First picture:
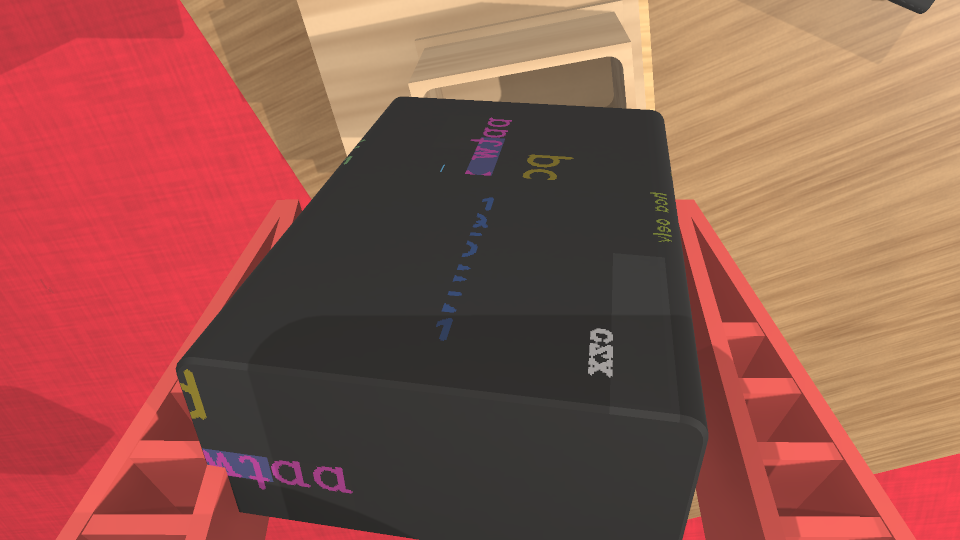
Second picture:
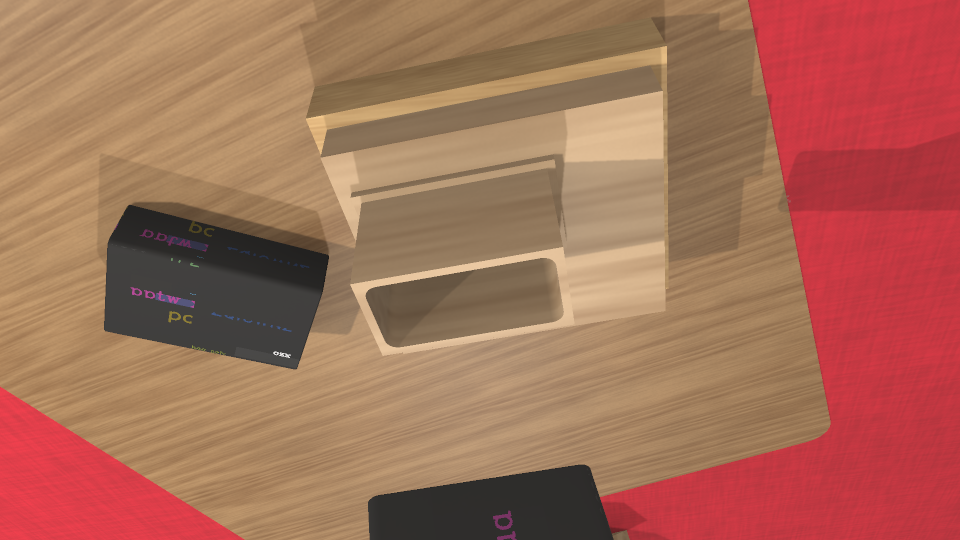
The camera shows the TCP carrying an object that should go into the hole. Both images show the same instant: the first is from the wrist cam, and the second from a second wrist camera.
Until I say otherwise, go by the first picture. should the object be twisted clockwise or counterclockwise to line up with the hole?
counterclockwise
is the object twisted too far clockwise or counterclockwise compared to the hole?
clockwise
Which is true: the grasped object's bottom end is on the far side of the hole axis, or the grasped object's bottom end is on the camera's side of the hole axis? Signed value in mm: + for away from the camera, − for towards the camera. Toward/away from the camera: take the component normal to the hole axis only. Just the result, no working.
-8.7
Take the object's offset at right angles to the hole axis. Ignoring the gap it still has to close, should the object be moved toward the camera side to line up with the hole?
No
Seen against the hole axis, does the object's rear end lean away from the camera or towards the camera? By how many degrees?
away, 1 degree
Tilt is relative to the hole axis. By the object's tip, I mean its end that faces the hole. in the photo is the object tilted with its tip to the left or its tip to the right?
right
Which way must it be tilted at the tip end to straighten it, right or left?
left
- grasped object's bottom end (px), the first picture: (522, 160)
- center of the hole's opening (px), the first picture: (526, 119)
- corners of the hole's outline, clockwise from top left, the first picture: (419, 91), (621, 53), (630, 147), (441, 178)
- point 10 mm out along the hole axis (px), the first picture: (526, 137)
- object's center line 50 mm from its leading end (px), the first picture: (451, 401)
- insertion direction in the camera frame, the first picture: [0.05, -0.53, 0.84]
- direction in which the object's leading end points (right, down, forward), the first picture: [0.17, -0.54, 0.82]
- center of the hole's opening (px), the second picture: (466, 305)
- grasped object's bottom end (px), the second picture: (481, 505)
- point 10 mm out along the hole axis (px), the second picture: (468, 340)
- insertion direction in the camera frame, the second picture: [-0.04, -0.68, 0.73]
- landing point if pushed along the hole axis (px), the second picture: (472, 332)
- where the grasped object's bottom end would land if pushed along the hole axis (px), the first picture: (521, 77)
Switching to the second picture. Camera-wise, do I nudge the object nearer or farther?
nearer
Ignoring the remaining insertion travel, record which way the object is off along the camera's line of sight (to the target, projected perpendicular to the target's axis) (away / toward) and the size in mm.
Away, 8.6 mm
